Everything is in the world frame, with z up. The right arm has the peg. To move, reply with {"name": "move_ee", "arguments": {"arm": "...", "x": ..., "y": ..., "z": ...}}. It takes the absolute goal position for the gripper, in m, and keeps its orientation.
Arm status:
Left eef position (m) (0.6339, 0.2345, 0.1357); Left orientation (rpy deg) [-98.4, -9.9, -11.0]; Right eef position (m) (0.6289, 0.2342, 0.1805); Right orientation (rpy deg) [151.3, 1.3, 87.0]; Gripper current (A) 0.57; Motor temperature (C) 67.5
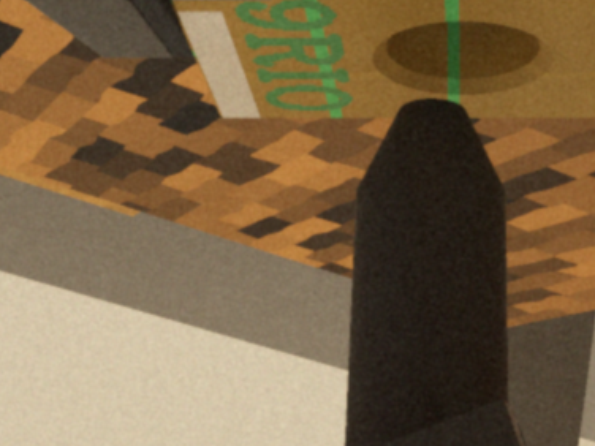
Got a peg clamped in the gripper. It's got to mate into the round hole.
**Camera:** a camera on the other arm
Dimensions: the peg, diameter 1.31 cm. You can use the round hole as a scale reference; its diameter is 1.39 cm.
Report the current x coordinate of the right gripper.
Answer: 0.6289 m

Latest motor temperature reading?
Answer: 67.5 C

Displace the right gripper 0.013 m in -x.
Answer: {"name": "move_ee", "arguments": {"arm": "right", "x": 0.6159, "y": 0.2342, "z": 0.1805}}
